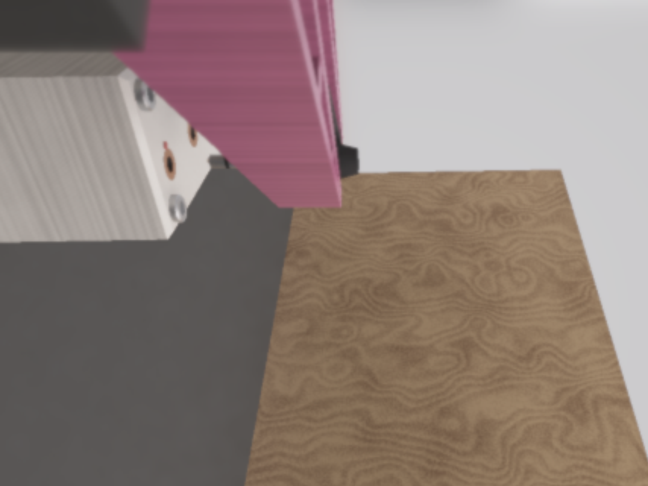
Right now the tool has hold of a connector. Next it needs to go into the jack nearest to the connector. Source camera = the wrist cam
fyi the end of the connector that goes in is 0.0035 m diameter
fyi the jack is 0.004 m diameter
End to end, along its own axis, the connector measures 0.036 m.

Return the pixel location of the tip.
(209, 161)
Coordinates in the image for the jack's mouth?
(169, 164)
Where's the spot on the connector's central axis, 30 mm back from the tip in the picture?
(332, 161)
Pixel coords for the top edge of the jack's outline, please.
(168, 155)
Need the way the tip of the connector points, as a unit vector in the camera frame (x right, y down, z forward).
[-1.00, 0.00, 0.00]
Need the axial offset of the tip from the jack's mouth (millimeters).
9.6 mm
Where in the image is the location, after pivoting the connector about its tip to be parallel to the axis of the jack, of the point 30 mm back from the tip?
(332, 159)
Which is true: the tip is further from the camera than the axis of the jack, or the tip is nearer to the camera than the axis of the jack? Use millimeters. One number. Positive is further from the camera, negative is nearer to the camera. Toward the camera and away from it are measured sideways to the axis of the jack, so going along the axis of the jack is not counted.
-0.1
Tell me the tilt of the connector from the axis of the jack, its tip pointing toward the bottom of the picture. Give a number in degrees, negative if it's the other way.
-1
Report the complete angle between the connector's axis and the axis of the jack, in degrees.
1 deg
